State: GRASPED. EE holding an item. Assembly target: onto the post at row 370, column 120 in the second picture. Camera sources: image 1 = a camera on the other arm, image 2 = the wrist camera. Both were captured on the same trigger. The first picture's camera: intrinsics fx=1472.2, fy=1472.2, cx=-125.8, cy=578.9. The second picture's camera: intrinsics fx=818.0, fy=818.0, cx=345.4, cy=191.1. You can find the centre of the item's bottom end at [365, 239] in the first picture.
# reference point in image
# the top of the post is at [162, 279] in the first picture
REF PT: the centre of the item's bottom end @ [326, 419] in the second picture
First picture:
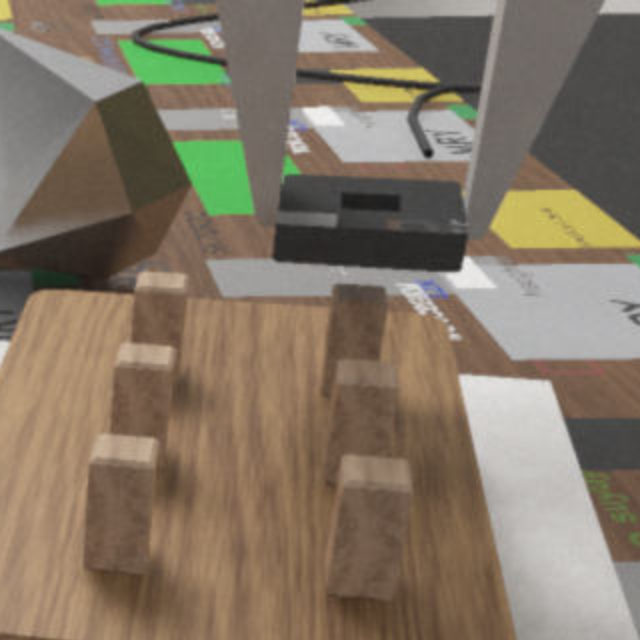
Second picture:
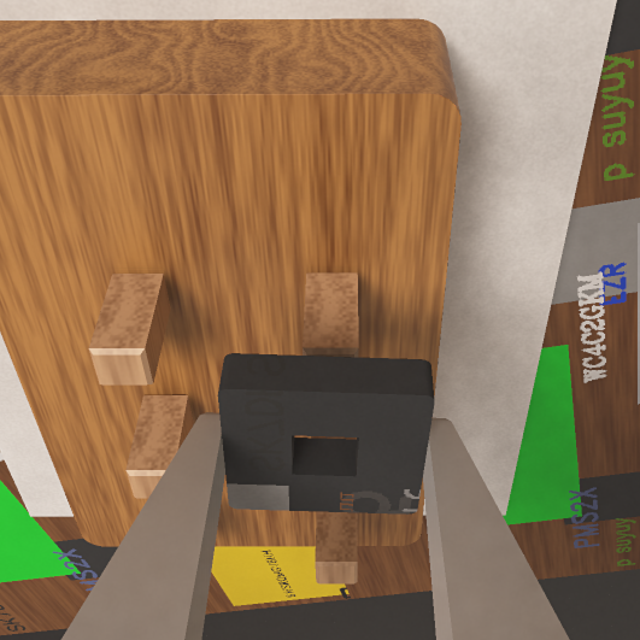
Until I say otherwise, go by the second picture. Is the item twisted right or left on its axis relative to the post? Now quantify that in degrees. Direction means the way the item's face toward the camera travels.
right, 2°
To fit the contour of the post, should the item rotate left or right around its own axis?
left
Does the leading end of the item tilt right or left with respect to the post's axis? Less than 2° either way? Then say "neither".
neither
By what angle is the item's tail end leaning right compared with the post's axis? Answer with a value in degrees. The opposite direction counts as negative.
-1
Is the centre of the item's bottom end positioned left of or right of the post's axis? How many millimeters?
right, 33.0 mm
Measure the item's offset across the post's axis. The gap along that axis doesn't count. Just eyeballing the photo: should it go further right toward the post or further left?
It should go further left.
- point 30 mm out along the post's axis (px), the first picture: [176, 109]
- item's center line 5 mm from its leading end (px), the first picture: [369, 211]
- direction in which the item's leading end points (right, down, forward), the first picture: [0.03, 0.86, 0.51]
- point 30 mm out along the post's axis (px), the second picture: [72, 548]
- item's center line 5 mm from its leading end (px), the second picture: [325, 447]
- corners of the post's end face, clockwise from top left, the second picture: [93, 355], [140, 354], [147, 384], [102, 384]
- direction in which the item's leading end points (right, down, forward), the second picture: [0.01, -0.62, 0.79]
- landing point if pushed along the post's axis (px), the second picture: [327, 370]
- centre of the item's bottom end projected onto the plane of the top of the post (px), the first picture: [357, 292]
